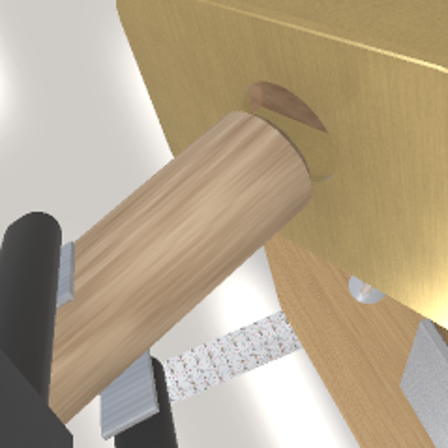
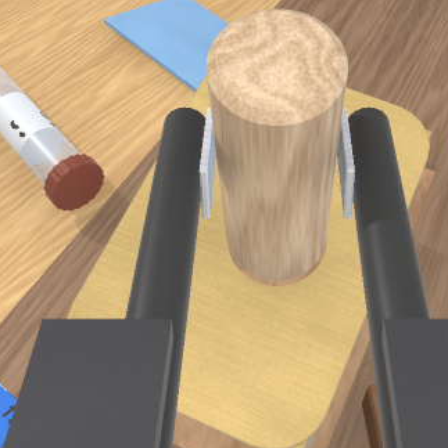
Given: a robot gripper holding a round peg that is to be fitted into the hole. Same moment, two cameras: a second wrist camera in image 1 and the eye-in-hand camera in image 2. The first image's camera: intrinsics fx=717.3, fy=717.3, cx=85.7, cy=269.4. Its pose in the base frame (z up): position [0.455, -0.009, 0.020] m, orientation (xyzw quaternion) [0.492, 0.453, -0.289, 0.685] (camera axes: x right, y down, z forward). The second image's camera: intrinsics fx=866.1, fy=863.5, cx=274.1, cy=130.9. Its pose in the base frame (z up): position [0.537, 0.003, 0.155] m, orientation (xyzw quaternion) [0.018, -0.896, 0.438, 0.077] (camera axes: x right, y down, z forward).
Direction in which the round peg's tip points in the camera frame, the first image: [0.74, -0.64, 0.20]
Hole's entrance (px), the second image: (277, 239)
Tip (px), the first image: (270, 156)
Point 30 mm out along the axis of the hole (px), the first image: (192, 214)
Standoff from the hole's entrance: 8.2 mm
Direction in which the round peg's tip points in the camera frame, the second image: [0.00, 0.50, 0.86]
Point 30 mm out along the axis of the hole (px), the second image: (277, 190)
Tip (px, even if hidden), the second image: (276, 236)

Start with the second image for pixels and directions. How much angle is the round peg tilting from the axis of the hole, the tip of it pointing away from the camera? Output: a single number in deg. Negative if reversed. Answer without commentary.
1.1
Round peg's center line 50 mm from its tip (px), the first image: (104, 301)

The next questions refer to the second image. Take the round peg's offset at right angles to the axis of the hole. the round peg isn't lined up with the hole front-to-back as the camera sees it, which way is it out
forward, toward the camera

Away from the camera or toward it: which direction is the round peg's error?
Toward the camera.
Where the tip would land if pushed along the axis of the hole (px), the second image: (276, 248)
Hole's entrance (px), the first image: (287, 133)
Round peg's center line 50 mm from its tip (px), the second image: (276, 147)

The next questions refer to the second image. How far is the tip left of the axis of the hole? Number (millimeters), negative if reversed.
0.2
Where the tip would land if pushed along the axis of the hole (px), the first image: (295, 134)

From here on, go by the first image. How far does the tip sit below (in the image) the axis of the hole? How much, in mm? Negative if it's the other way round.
1.4

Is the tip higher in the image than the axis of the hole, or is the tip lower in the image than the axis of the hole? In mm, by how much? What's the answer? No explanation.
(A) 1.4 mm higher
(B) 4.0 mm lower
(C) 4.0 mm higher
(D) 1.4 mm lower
D

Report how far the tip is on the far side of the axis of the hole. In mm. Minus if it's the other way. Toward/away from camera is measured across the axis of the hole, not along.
-2.5

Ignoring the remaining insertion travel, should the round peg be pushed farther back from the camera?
Yes.
